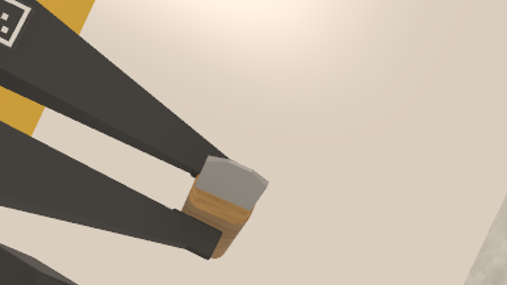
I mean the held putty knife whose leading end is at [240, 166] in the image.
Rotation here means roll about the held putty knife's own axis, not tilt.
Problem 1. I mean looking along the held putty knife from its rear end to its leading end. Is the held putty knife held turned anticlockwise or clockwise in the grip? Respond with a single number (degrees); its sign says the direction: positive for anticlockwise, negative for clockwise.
-3
